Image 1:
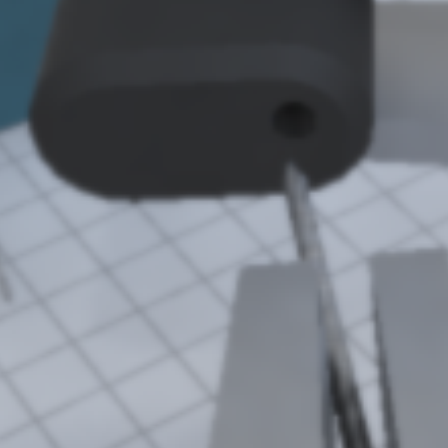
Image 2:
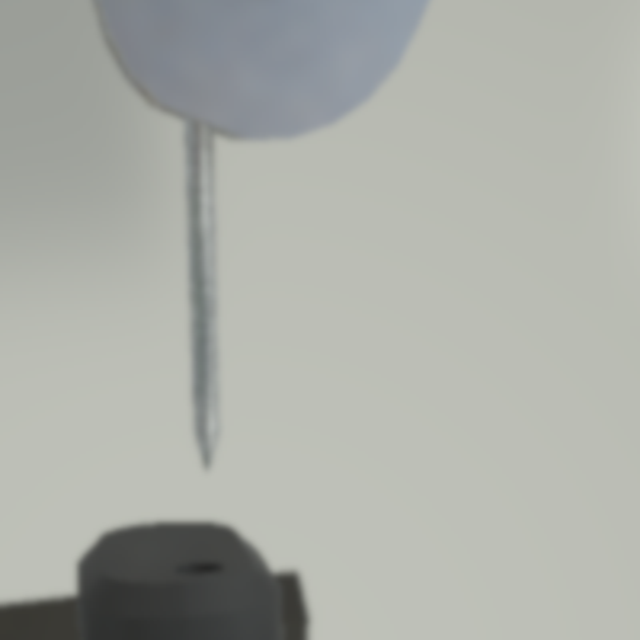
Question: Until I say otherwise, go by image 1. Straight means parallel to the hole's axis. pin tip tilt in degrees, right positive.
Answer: -10
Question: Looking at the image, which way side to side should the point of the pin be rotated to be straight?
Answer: Right
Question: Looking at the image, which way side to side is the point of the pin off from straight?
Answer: Left
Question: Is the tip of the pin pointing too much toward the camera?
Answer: No
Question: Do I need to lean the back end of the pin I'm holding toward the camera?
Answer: No.
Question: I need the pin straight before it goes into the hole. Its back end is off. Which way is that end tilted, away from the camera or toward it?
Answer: Toward the camera.
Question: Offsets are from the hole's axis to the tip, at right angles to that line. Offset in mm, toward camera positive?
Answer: 1.0 mm
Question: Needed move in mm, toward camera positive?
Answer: -1.0 mm
